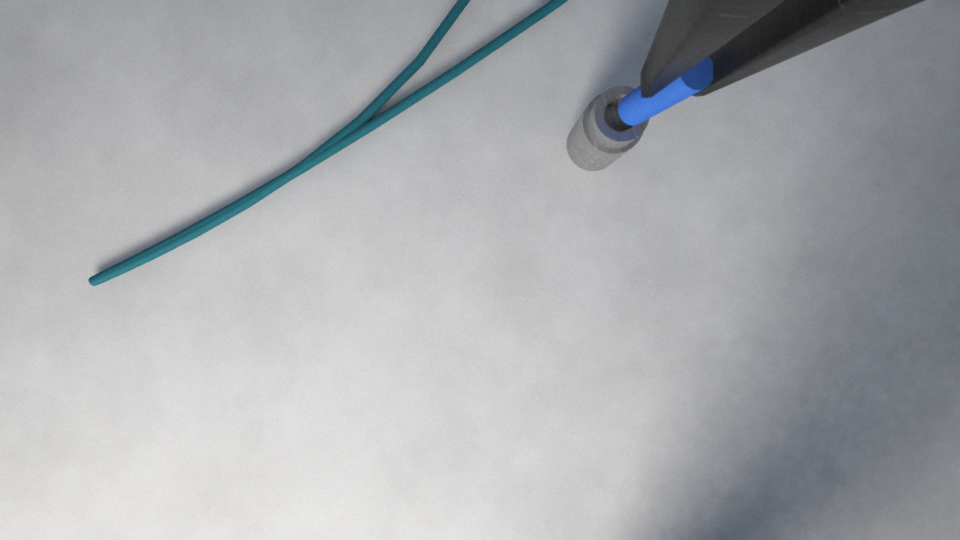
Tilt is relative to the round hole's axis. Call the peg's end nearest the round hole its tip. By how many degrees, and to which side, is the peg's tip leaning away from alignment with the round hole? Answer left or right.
11 degrees, left
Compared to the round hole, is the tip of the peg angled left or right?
Left.
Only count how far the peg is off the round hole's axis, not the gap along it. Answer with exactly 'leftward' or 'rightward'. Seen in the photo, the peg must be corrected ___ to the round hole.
leftward
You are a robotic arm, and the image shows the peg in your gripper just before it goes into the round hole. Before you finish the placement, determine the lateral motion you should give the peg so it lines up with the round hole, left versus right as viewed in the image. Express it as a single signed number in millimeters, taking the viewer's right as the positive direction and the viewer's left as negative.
-3.0 mm
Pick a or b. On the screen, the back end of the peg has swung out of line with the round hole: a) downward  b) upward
a
